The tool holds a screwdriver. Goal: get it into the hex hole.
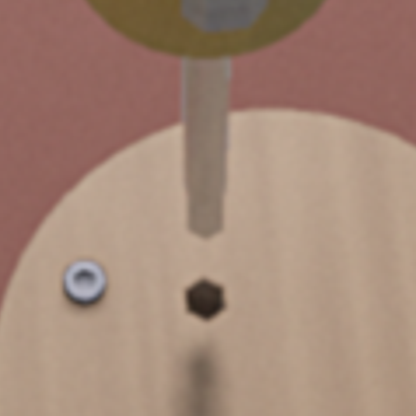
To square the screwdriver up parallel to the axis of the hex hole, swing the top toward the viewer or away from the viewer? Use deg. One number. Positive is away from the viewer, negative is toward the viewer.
+1
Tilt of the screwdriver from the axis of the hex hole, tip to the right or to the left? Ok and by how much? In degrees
Right, 3°
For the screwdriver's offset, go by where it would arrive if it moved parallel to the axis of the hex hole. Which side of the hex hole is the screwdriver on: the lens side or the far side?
the far side
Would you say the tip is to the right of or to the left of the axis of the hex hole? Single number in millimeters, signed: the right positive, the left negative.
-1
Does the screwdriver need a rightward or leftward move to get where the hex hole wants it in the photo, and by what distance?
Rightward, 1 mm
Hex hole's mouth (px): [205, 299]
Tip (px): [205, 221]
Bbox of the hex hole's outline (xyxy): [185, 279, 225, 320]
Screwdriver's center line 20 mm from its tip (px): [205, 145]
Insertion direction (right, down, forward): [-0.06, 0.48, 0.88]
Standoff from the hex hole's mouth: 15 mm
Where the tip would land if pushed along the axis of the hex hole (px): [197, 270]
